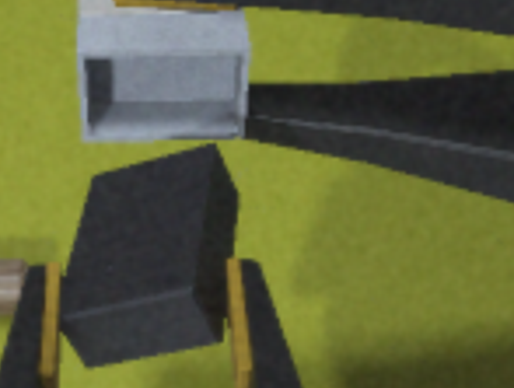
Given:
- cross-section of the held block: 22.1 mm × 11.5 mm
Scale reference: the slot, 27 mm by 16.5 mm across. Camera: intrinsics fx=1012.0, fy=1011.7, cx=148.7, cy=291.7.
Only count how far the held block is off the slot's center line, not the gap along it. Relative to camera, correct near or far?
Near
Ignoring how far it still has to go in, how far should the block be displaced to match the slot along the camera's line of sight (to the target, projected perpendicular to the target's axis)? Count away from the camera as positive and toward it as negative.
-5.2 mm
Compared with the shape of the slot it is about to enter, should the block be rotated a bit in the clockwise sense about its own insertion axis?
Yes
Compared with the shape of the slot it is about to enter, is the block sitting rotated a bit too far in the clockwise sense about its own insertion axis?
No
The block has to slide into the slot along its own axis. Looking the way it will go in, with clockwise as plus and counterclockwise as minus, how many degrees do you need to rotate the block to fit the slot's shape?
+23°
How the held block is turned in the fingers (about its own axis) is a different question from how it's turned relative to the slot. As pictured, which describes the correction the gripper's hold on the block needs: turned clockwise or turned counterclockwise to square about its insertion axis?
It needs to be turned clockwise.
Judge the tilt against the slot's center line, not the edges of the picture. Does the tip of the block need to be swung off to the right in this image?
No.
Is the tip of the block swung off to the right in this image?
Yes.
